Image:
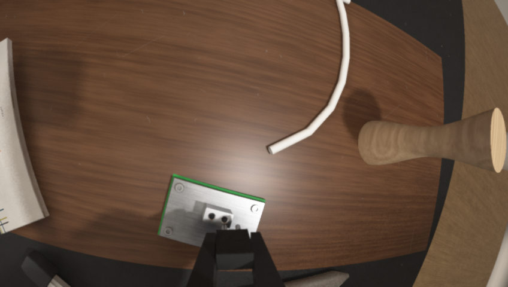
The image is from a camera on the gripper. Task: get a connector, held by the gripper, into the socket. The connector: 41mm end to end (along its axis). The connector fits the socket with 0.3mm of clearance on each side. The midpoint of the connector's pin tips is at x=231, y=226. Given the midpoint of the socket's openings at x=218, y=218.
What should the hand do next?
Tilt the connector's back end 6 degrees right and 6 degrees towards the camera, pivoting on its tip. Turn it 18 degrees clockwise, as seen from its back end. Shift the connector 5.6 mm left and 7.0 mm towards the camera. Then guide it straight in.
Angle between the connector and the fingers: 20 degrees
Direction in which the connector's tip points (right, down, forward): [-0.13, -0.09, 0.99]
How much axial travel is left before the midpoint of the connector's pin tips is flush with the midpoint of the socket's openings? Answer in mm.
Can't tell exactly when looking along the axis: roughly 0 to 6 mm. A look from the side would settle it.
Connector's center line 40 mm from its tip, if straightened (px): x=241, y=251
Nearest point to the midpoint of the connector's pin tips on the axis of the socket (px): x=218, y=219
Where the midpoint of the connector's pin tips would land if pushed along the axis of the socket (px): x=230, y=225
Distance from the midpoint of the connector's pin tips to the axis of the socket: 9.0 mm
